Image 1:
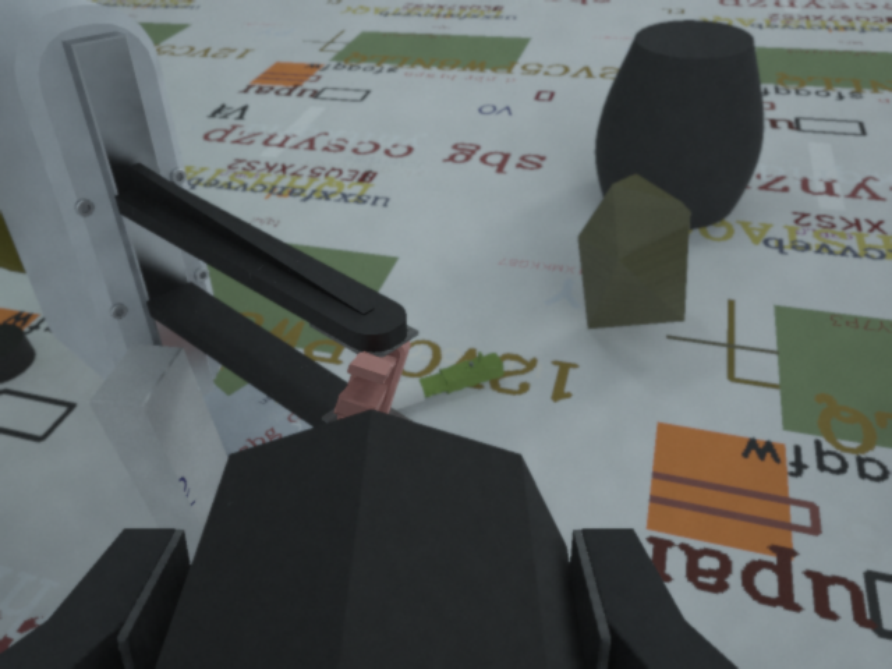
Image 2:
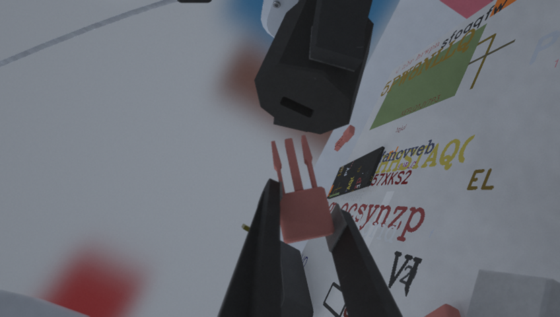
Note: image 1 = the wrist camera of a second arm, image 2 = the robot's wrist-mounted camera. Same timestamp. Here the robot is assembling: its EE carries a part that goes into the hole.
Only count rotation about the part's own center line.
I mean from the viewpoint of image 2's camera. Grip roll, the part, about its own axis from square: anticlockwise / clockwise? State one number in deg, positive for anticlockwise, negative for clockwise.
18
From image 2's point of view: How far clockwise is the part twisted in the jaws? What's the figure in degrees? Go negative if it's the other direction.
-18
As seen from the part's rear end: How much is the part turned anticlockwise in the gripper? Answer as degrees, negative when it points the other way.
18
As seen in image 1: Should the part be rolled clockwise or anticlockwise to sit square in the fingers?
Anticlockwise
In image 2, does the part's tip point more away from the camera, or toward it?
Away
